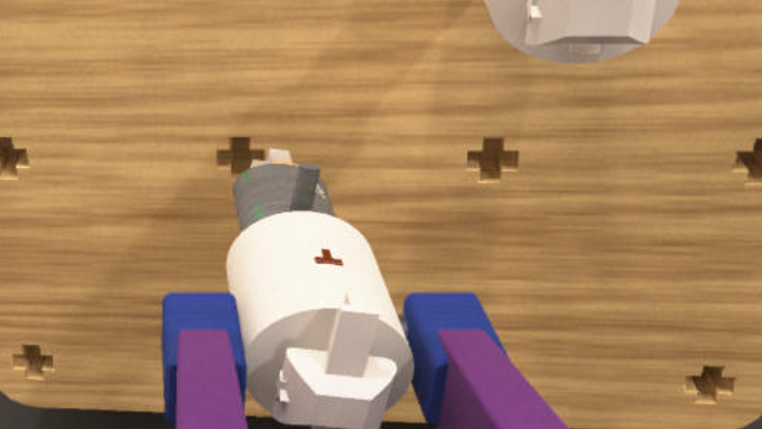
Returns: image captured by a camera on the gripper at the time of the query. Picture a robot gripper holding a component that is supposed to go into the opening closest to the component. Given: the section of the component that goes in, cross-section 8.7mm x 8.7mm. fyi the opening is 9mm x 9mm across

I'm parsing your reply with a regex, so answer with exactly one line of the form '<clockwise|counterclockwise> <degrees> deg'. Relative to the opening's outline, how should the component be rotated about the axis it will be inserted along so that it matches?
counterclockwise 11.1 deg
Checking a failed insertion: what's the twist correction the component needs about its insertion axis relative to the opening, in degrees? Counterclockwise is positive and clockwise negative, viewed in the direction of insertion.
11.1°
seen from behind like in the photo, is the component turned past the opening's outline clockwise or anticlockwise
clockwise
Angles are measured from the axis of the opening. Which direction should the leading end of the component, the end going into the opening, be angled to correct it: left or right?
right
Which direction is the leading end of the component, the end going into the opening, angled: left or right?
left
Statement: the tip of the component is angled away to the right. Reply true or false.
false
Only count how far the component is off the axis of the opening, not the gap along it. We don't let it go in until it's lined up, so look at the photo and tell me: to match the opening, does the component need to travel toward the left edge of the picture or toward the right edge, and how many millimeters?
Toward the left edge, 6.5 mm
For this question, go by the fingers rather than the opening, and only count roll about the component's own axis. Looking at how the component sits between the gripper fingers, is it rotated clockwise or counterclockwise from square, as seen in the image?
Clockwise
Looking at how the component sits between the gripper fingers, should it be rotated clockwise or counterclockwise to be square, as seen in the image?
Counterclockwise
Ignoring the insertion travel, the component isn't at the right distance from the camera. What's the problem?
It's too close to the camera.
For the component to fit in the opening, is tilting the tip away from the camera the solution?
No
